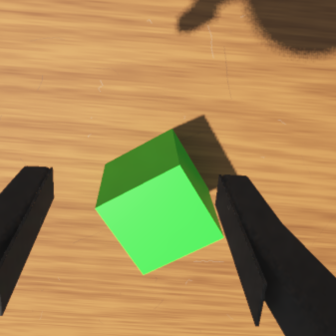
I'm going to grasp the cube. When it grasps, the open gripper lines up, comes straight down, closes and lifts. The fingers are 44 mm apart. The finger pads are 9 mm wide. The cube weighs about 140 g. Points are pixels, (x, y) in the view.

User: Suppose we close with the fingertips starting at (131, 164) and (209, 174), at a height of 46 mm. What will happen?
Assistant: It slips out as the fingers close.
